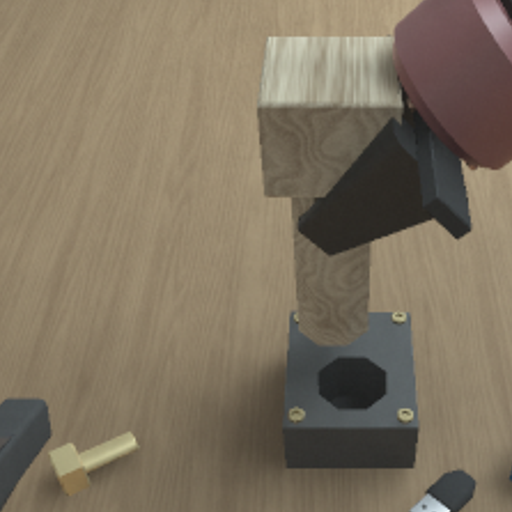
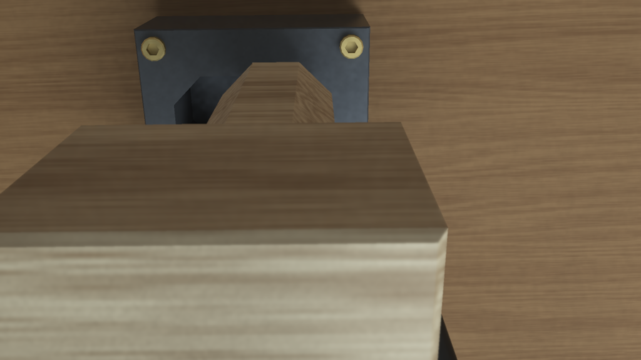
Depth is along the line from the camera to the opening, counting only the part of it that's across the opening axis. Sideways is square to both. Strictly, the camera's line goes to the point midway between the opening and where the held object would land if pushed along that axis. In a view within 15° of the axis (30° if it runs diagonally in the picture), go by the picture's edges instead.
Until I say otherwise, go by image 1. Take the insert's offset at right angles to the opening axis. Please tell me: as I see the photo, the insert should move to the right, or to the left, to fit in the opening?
To the right
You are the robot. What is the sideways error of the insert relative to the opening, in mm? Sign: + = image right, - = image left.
-8 mm
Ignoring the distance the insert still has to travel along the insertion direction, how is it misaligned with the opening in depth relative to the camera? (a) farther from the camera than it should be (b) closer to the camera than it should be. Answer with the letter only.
a
